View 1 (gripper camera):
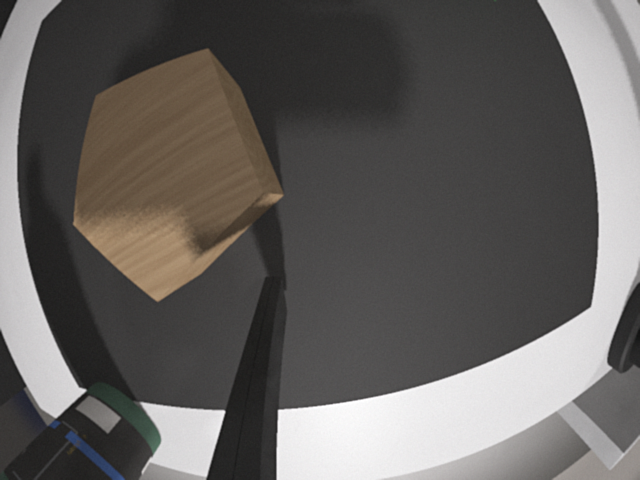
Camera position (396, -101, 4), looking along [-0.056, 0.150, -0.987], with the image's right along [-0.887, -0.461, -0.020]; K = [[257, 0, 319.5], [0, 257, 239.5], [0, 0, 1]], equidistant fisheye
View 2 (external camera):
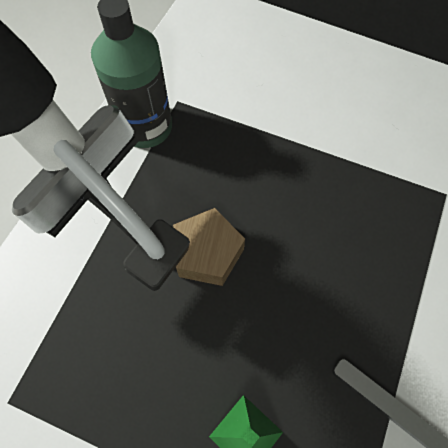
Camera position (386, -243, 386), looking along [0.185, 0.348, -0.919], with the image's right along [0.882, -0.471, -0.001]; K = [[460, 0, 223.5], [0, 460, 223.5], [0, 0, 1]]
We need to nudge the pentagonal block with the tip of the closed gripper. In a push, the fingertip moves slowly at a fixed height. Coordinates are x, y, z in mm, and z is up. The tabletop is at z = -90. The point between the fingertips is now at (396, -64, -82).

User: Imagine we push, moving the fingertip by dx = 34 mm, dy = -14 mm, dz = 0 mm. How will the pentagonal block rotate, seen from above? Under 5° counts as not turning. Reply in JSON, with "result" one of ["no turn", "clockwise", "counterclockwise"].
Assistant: {"result": "no turn"}

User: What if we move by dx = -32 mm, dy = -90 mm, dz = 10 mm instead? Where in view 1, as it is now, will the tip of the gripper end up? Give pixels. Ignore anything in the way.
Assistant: (478, 111)

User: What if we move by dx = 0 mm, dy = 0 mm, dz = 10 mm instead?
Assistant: (271, 300)

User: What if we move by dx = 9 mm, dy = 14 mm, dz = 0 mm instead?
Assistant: (241, 310)
